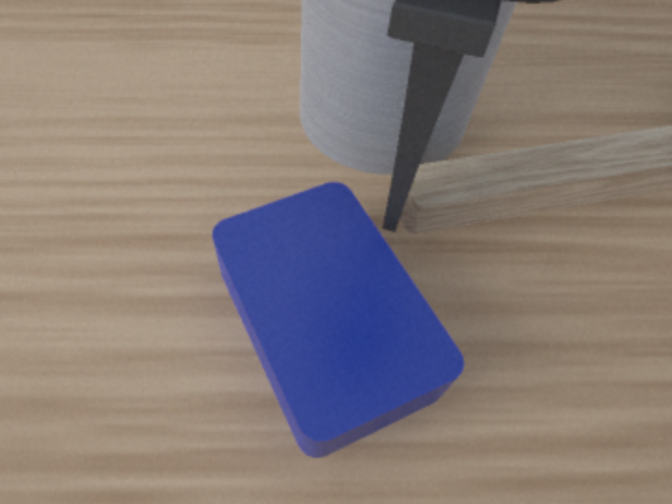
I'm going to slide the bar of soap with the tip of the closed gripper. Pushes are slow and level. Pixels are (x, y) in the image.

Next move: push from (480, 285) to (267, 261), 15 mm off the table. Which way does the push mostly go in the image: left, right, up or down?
left

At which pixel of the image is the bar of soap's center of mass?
(326, 308)

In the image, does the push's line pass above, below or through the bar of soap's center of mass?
Above it

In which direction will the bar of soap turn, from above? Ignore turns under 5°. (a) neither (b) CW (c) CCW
c
